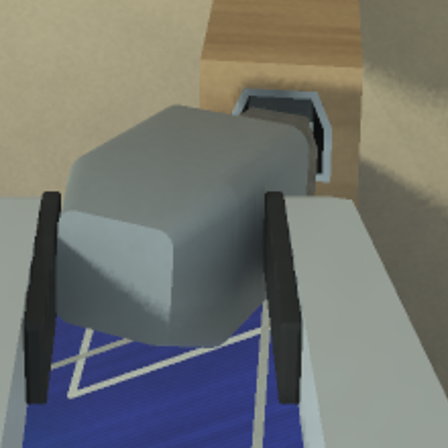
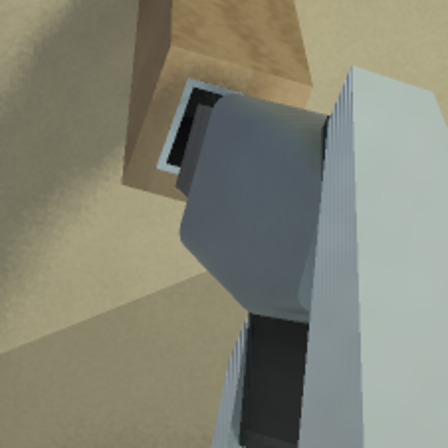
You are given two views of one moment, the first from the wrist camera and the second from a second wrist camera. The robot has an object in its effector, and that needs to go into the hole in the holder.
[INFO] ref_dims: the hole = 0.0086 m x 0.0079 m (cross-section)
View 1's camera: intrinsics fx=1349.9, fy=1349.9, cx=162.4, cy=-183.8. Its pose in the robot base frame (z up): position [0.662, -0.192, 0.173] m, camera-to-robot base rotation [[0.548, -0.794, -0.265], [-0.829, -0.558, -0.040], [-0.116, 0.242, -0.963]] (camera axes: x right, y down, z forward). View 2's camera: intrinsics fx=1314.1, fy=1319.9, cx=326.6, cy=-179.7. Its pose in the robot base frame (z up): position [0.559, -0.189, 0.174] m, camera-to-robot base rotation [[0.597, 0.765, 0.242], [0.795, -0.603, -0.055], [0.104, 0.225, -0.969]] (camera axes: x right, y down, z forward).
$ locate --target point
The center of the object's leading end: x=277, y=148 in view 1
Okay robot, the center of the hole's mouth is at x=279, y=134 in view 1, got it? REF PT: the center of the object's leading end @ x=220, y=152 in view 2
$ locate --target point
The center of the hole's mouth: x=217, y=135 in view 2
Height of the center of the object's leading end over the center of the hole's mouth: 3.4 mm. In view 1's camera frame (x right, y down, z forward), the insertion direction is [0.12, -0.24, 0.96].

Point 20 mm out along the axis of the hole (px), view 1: x=271, y=247
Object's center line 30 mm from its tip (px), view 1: x=142, y=254
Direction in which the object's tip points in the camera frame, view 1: [0.42, -0.04, 0.91]
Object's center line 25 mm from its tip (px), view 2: x=313, y=218
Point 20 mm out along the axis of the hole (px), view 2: x=222, y=242
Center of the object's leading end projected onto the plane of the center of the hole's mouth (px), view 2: x=219, y=136
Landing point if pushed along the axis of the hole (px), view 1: x=279, y=132
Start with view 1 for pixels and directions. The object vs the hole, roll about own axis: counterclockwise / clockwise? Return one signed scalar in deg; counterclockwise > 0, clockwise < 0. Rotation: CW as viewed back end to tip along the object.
0
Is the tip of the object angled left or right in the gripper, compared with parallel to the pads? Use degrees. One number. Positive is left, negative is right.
-25
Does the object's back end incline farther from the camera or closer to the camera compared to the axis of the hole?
Closer
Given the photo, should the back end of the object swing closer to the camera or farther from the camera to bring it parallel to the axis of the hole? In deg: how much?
Farther, 10°
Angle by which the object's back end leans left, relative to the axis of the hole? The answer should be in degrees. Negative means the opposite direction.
19
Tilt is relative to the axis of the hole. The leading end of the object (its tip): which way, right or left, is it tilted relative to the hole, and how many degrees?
Right, 19°
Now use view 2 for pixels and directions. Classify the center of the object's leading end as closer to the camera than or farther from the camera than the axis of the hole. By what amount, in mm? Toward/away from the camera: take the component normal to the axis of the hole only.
Farther, 0.1 mm
